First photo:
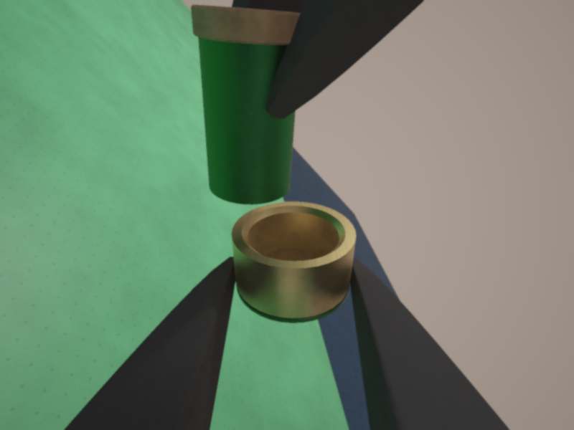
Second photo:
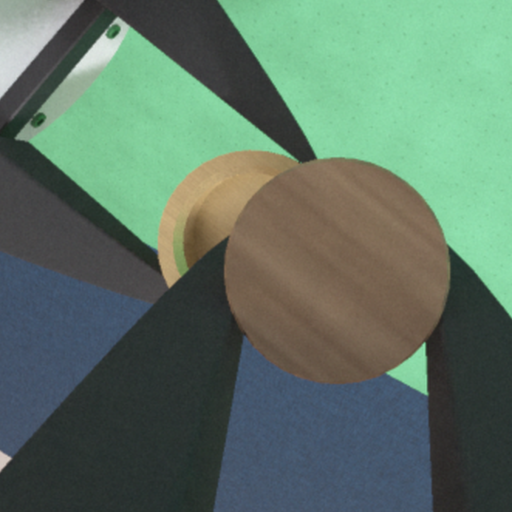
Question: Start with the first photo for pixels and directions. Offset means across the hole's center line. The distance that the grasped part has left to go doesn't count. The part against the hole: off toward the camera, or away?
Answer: away
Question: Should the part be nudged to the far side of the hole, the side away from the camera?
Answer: No
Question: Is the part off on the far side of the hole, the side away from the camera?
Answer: Yes
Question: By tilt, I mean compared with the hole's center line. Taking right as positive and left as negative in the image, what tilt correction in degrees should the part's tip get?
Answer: 3°
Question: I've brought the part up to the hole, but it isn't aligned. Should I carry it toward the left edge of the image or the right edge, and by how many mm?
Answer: The right edge, 15.5 mm
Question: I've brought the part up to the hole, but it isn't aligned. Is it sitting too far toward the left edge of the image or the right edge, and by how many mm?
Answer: The left edge, 15.5 mm
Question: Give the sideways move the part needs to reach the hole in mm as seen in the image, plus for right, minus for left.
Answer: +15.5 mm
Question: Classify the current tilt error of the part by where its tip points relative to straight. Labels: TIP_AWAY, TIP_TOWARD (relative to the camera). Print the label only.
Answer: TIP_AWAY
